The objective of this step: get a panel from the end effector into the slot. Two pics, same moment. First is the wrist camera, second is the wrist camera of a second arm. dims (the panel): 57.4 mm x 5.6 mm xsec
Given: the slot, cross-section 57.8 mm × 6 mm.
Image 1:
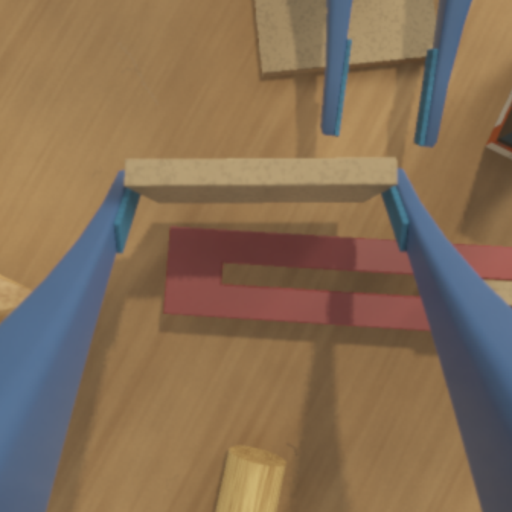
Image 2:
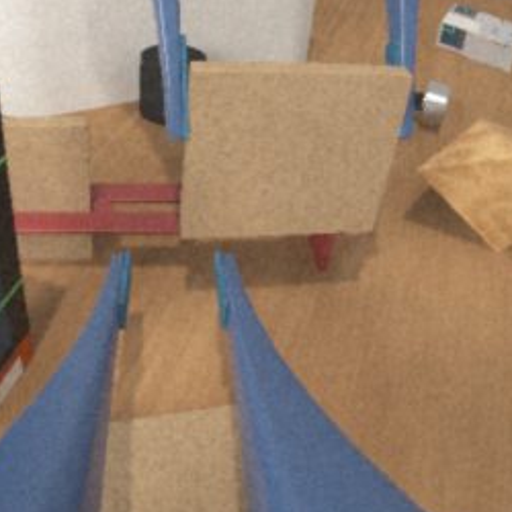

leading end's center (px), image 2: (278, 229)
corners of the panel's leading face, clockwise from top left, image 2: (179, 226), (365, 220), (371, 232), (181, 239)
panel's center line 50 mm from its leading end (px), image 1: (260, 172)
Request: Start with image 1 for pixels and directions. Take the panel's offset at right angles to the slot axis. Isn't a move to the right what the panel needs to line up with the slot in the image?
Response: Yes
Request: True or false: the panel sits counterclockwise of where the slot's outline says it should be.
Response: True.
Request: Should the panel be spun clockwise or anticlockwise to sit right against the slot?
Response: clockwise
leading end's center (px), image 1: (260, 193)
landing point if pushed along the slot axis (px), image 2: (274, 252)
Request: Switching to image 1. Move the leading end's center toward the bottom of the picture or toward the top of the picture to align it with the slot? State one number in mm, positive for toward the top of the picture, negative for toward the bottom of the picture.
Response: -24
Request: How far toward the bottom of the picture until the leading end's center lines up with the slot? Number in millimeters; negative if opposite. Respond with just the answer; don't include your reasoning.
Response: 24
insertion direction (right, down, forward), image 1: [0.03, 0.14, 0.99]
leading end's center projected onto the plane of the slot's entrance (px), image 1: (260, 195)
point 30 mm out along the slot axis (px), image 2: (210, 124)
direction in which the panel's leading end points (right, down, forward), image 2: [-0.03, 0.77, 0.64]
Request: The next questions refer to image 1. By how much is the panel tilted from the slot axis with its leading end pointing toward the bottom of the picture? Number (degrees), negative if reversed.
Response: 0
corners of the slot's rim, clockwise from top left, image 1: (222, 263), (423, 275), (423, 296), (221, 284)
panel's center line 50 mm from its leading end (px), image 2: (305, 72)
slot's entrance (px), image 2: (203, 205)
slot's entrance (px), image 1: (322, 279)
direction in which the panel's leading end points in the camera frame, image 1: [0.03, 0.14, 0.99]
